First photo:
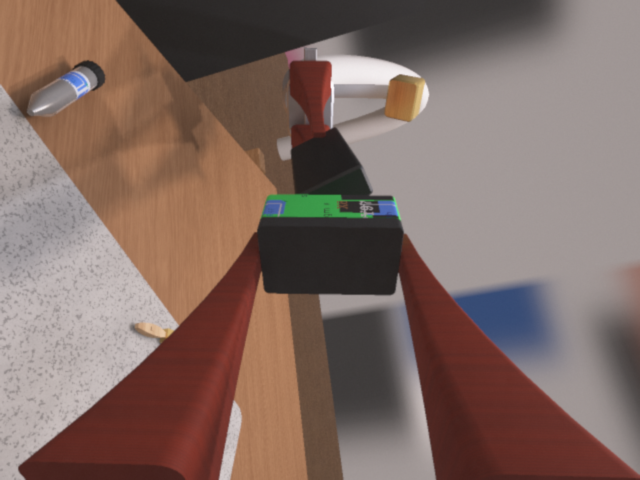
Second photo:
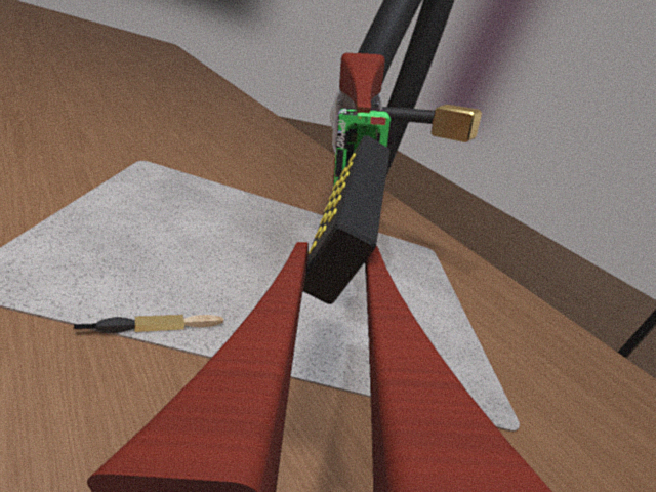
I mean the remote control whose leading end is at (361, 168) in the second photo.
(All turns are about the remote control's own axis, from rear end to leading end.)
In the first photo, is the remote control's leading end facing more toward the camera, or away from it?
Toward

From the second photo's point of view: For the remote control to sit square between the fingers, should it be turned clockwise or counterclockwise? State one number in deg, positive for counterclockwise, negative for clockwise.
26
